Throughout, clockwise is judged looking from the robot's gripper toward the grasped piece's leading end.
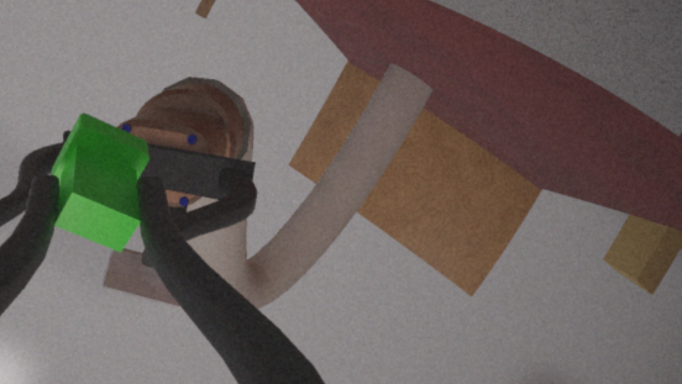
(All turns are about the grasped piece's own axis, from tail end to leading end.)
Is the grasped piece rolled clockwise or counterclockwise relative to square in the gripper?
clockwise
